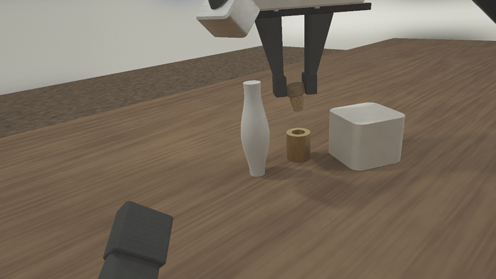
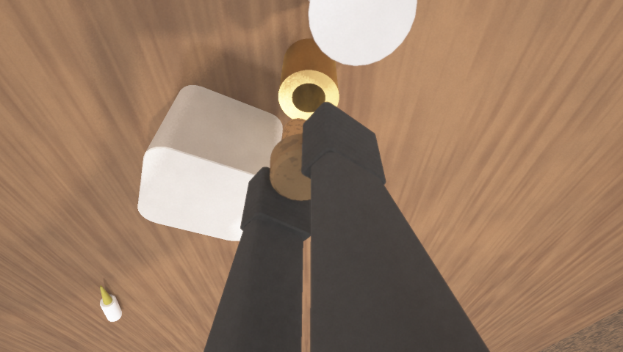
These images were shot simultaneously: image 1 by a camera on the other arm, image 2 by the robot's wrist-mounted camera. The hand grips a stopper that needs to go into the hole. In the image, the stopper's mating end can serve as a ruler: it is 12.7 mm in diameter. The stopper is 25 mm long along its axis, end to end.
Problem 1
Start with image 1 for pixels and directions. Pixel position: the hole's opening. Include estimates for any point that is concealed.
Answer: (298, 132)
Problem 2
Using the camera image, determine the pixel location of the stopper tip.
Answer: (298, 109)
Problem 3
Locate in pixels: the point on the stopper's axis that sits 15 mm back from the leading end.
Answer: (295, 94)
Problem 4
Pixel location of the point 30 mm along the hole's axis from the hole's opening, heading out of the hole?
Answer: (297, 102)
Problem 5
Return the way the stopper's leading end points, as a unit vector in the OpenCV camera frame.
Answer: [0.23, 0.89, 0.39]
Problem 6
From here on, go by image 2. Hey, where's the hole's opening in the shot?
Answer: (308, 98)
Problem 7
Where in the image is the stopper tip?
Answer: (298, 131)
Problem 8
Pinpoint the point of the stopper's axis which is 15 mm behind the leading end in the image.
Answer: (301, 157)
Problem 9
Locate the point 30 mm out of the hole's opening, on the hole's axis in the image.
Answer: (307, 149)
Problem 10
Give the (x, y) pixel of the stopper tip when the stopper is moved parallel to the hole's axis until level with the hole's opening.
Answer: (300, 91)
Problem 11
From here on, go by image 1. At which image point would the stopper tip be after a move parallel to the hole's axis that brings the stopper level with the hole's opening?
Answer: (298, 133)
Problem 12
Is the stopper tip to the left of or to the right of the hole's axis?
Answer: Right
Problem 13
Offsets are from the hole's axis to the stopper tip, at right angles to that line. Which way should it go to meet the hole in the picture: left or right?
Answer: Left
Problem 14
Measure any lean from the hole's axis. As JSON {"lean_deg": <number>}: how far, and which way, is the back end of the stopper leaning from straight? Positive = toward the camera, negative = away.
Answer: {"lean_deg": 3}
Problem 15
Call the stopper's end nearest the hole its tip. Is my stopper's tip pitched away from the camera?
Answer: Yes.
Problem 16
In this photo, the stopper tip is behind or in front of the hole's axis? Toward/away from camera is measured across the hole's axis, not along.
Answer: In front
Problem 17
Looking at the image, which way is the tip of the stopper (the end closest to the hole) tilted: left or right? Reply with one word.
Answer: right
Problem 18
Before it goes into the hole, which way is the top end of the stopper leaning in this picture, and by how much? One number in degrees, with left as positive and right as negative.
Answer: 9°
